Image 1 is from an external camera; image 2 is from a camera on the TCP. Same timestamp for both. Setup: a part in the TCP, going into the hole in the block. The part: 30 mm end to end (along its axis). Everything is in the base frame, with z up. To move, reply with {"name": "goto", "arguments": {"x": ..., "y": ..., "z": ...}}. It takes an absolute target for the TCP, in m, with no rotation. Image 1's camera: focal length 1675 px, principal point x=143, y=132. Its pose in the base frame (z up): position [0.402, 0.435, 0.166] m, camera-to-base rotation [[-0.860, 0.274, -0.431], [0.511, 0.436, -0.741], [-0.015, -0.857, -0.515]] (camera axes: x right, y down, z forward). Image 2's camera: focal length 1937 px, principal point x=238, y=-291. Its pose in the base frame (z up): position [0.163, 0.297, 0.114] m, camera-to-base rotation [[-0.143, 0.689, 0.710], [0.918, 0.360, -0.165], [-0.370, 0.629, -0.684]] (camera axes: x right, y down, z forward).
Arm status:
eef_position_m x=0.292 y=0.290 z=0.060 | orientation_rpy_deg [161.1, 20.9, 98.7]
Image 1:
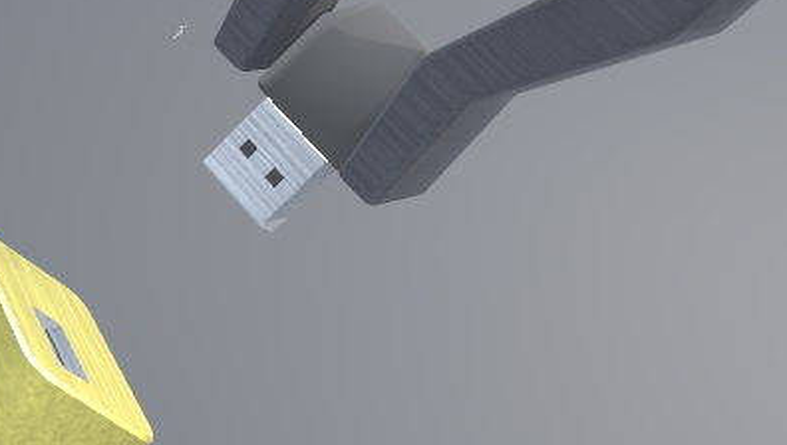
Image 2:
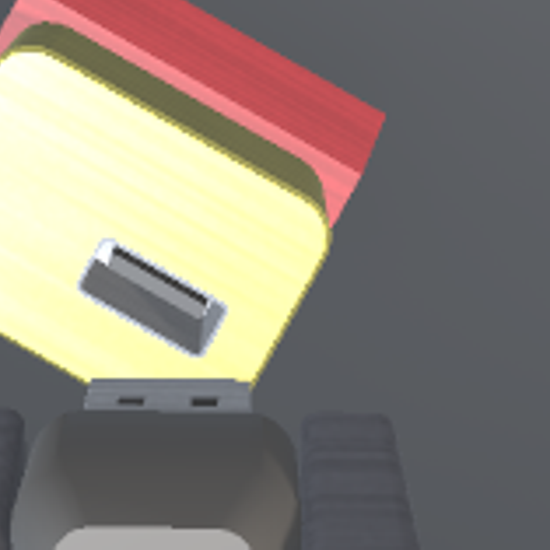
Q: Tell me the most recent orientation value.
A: [161.1, 20.9, 98.7]

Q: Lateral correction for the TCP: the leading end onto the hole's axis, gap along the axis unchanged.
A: {"name": "goto", "arguments": {"x": 0.292, "y": 0.287, "z": 0.061}}
